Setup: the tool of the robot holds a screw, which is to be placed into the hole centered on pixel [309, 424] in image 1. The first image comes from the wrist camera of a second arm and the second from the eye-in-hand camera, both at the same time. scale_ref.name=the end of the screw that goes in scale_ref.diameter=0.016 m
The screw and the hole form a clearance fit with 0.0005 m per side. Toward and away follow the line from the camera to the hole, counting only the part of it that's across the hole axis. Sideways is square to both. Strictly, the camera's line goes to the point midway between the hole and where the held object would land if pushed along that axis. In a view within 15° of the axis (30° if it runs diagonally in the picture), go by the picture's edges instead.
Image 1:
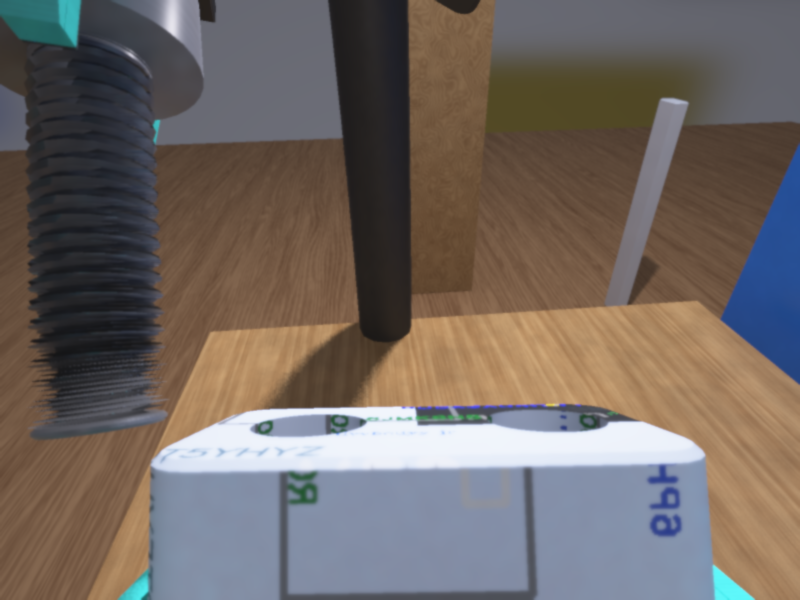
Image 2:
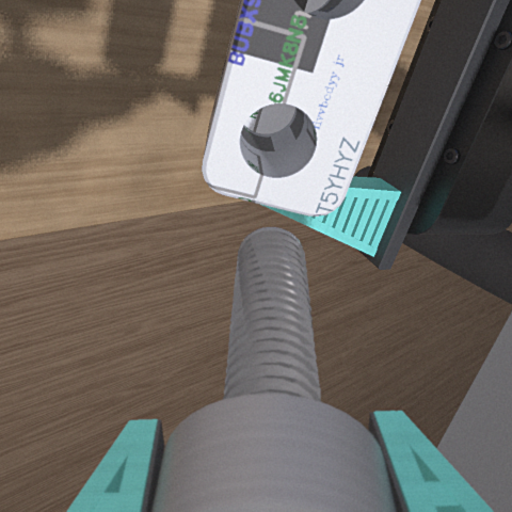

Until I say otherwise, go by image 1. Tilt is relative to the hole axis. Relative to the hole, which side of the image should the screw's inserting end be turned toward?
Left
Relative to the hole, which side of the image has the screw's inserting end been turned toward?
Right
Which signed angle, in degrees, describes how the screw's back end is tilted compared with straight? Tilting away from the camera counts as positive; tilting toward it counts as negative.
+5°
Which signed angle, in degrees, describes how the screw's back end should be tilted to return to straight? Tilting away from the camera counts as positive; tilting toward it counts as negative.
-5°
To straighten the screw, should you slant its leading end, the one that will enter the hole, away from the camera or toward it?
away
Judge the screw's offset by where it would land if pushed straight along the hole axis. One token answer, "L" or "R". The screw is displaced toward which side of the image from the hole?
L
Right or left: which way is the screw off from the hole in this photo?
It's off to the left.
